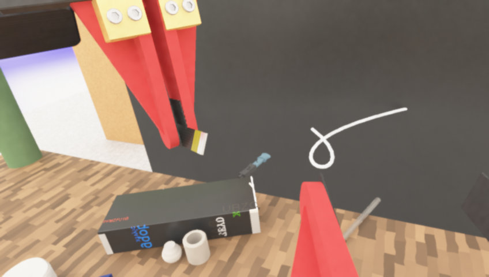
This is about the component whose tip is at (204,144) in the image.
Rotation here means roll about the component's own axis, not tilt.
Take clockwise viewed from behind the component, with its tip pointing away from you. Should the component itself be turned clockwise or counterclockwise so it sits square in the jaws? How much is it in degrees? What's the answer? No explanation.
29° clockwise

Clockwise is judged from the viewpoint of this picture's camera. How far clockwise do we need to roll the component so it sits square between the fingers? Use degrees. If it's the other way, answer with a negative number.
-29

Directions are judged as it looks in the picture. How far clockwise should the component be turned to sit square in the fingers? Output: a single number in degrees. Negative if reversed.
-29

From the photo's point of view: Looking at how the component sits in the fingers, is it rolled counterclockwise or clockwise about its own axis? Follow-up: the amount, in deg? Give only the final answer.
29° clockwise

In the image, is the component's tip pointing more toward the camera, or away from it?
toward
